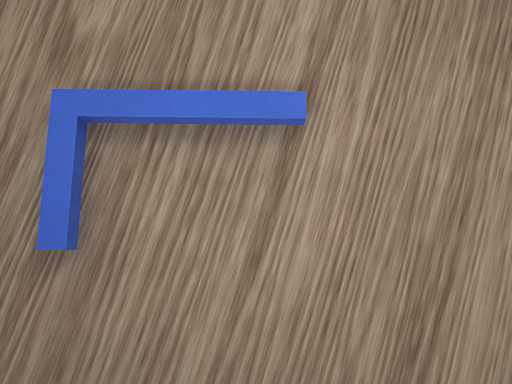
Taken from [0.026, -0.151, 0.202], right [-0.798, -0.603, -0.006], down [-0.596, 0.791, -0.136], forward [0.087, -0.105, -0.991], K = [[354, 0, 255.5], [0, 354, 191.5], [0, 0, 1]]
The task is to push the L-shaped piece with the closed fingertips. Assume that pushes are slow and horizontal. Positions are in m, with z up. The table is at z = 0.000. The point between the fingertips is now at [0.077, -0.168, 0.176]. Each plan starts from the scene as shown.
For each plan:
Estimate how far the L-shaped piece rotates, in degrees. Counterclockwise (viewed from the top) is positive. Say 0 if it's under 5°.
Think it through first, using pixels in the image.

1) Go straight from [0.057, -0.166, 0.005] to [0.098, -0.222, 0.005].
Center of mass: [141, 132]
Path: [230, 185] to [233, 70]
Looking along the push, its line passes 0.052 m right of the center of mass.
Pushing on the right turns it counterclockwise.
Answer: 23

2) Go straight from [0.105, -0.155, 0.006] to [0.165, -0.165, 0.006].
Center of mass: [141, 132]
Path: [152, 150] to [82, 77]
Looking along the push, its line passes 0.002 m left of the center of mass.
The fingertip meets that side 45° from head-on, so it slides along it, and the force ends up left of the center of mass.
That turns it clockwise.
Answer: -15

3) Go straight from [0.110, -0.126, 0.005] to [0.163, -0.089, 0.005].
Center of mass: [141, 132]
Path: [113, 186] to [0, 182]
Looking along the push, its line passes 0.031 m left of the center of mass.
Pushing on the left turns it clockwise.
Answer: -17

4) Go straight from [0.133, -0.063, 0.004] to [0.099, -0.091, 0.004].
Center of mass: [141, 132]
Path: [8, 251] to [88, 248]
Looking along the push, its line passes 0.064 m right of the center of mass.
Pushing on the right turns it counterclockwise.
Answer: 14

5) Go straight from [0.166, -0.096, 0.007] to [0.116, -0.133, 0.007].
Center of mass: [141, 132]
Path: [0, 167] to [110, 169]
Looking along the push, its line passes 0.022 m right of the center of mass.
Pushing on the right turns it counterclockwise.
Answer: 13

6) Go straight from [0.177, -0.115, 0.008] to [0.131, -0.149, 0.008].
Center of mass: [141, 132]
Path: [10, 130] to [108, 131]
The line of the push goes through the center of mass.
That leaves almost no lever to turn it.
Answer: 0
